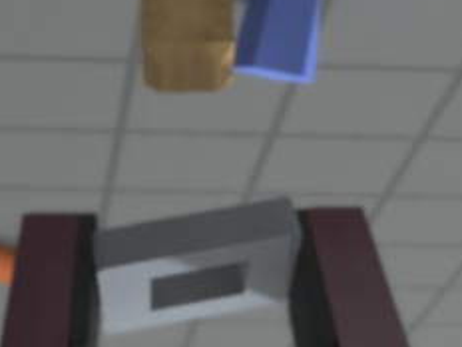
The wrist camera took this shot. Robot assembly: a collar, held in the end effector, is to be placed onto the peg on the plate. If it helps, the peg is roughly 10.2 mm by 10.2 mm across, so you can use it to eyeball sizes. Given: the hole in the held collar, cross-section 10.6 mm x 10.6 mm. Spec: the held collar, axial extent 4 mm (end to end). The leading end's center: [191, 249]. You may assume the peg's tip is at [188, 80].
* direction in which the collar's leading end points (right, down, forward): [-0.18, -0.81, 0.55]
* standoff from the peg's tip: 16.8 mm
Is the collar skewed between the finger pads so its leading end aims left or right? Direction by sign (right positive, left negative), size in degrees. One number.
-9
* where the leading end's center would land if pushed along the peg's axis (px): [186, 108]
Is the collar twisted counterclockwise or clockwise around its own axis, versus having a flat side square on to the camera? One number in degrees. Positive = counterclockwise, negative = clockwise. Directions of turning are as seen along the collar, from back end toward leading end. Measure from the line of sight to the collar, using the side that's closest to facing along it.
-5
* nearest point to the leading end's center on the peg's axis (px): [193, 224]
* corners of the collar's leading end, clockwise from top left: [90, 230], [292, 194], [279, 265], [98, 298]
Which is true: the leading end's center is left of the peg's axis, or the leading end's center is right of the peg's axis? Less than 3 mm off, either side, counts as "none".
none
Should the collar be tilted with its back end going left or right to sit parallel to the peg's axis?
left
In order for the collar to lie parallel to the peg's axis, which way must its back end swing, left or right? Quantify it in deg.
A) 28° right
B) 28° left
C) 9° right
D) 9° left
D
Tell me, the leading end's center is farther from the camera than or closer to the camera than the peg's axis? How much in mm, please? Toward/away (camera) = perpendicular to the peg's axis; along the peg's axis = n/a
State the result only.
farther, 7.4 mm
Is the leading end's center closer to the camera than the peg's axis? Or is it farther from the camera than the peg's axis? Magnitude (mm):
farther, 7.4 mm
